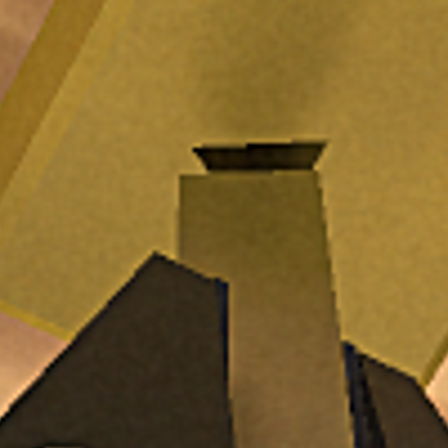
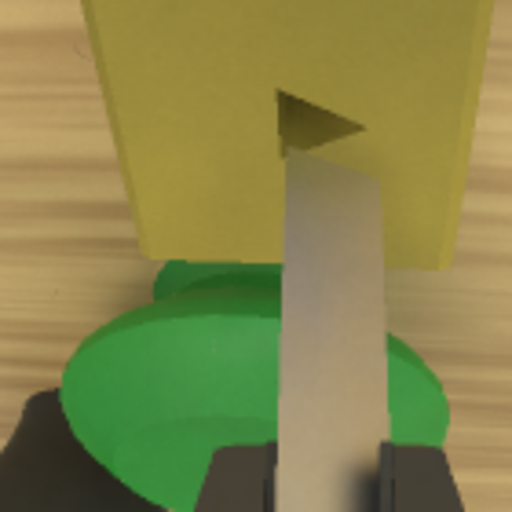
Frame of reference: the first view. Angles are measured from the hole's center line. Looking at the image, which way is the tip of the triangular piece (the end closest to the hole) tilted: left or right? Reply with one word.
right

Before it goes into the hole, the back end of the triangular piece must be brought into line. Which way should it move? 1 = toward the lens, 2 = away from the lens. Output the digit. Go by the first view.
2

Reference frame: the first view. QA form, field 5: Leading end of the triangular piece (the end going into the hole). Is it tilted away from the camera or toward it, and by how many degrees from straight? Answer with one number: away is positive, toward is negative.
1.6°

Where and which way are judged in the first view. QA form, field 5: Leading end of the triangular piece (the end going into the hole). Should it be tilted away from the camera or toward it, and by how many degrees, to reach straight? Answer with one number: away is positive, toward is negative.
-1.6°

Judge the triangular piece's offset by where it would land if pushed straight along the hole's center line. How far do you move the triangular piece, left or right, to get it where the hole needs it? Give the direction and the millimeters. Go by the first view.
1.2 mm right

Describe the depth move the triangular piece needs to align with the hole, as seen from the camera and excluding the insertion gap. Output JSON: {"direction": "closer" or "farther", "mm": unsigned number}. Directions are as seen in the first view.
{"direction": "farther", "mm": 0.9}

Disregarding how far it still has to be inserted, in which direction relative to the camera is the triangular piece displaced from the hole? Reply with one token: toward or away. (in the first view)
toward

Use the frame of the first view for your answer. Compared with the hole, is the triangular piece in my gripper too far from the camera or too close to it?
It's too close to the camera.
